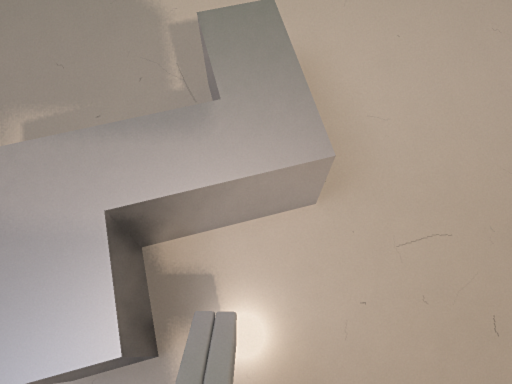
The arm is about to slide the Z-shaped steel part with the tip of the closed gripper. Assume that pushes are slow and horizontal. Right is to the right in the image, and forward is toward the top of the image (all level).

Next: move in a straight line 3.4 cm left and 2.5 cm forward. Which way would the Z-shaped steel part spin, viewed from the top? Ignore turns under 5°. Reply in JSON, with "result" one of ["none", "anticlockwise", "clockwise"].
{"result": "clockwise"}

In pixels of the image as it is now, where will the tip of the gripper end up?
(100, 237)

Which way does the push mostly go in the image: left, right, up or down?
left
